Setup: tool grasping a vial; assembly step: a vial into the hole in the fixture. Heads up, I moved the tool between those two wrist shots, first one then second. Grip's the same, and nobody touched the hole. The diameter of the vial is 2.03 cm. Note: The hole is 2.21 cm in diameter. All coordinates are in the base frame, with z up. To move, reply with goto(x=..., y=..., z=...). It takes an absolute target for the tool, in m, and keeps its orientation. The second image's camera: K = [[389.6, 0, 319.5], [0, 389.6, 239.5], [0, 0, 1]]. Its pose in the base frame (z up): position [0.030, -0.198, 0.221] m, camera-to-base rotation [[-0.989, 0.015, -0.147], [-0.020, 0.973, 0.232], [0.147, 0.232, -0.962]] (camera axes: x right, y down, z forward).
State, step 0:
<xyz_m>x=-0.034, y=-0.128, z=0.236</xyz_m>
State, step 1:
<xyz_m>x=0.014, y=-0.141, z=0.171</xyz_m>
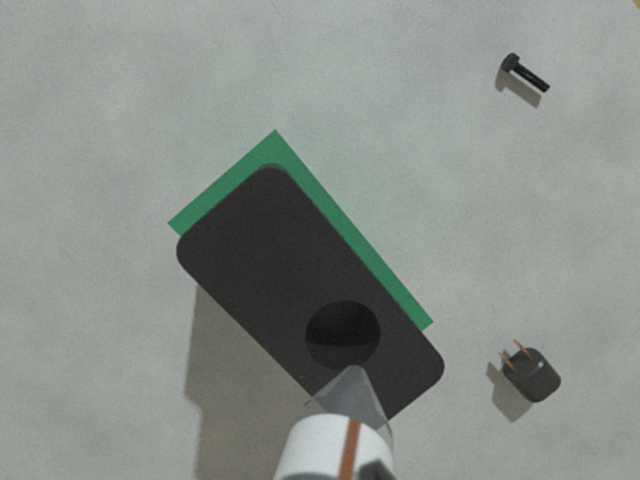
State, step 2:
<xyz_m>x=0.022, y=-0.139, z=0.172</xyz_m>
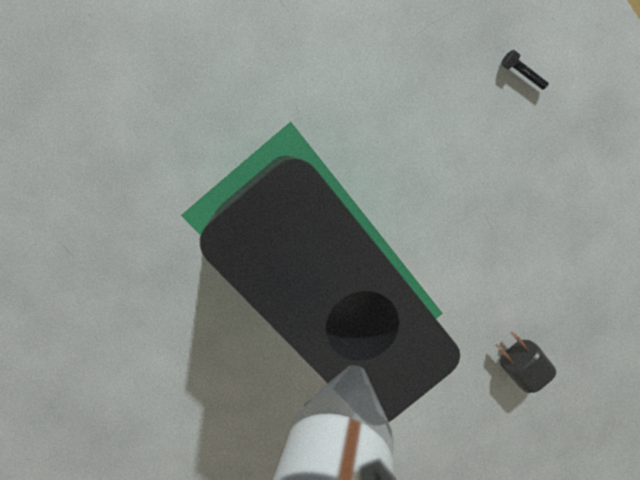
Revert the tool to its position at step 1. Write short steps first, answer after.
Now at x=0.022, y=-0.139, z=0.172
Move by x=-0.008, y=-0.002, z=-0.001
x: 0.022 - 0.008 = 0.014
y: -0.139 - 0.002 = -0.141
z: 0.172 - 0.001 = 0.171
=> goto(x=0.014, y=-0.141, z=0.171)
